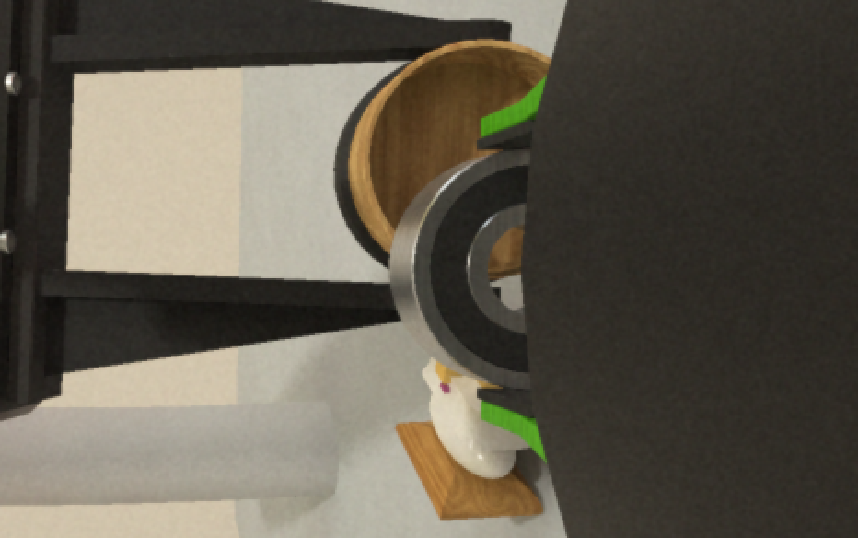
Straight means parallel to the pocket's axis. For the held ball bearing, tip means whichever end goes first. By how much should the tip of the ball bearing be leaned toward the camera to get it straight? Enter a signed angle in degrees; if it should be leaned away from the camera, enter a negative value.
-3°

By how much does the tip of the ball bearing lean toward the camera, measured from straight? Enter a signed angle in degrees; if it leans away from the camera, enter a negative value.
3°

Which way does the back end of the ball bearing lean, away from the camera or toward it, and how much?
Away from the camera, 3 degrees.

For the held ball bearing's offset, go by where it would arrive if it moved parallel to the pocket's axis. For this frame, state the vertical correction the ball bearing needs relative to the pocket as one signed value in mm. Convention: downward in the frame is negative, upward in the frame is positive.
+19.3 mm

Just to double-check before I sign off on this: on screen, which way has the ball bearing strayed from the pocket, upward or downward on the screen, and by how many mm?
Downward, 19.3 mm

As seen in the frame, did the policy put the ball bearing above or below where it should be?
Below
